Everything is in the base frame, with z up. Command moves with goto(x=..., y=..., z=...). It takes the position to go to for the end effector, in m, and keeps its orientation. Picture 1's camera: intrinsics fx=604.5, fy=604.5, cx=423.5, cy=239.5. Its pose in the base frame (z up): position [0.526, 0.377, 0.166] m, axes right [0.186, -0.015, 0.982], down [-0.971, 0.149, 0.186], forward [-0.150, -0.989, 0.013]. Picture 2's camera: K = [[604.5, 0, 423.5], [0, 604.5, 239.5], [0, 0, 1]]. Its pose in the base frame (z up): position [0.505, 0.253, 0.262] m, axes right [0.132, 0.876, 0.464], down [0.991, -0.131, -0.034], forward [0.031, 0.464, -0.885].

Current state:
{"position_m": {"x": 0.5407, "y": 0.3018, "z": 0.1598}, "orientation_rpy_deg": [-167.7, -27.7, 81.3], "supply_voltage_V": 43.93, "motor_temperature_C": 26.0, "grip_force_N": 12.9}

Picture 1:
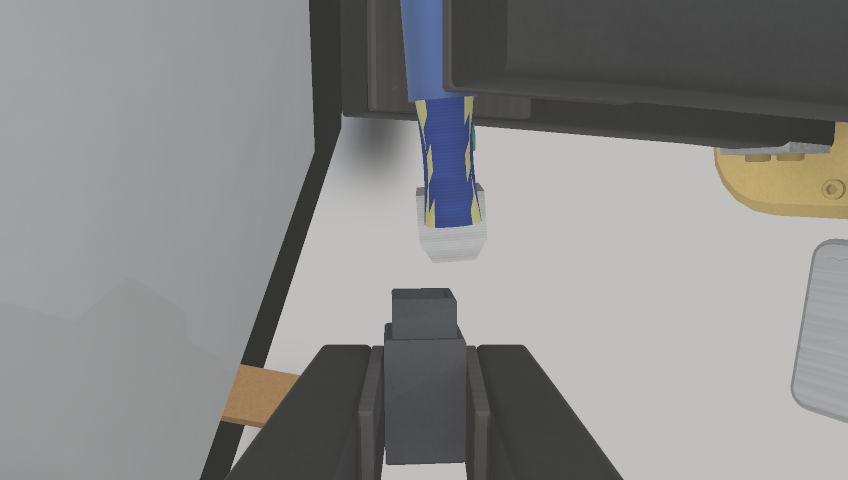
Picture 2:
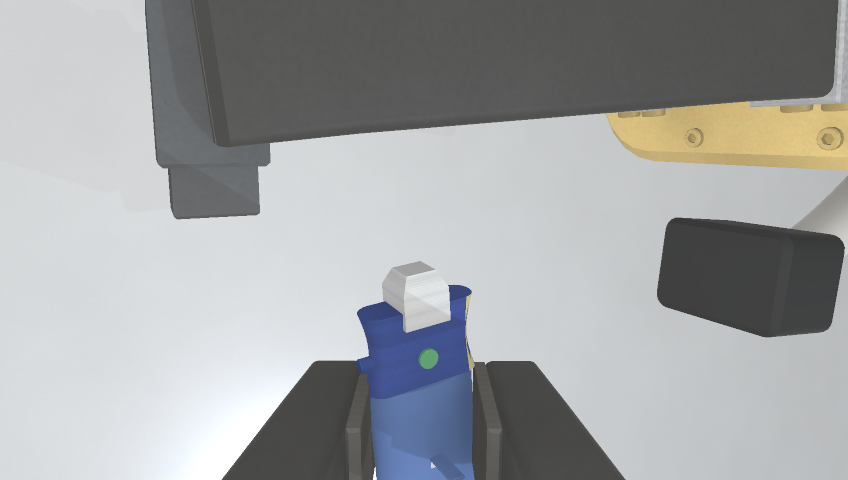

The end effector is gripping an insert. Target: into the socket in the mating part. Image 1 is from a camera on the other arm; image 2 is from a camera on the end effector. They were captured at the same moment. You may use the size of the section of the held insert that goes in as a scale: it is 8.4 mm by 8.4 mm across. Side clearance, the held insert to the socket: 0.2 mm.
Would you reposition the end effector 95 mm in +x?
goto(x=0.6357, y=0.3018, z=0.1598)
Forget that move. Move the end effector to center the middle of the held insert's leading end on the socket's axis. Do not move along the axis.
goto(x=0.5383, y=0.2711, z=0.1555)
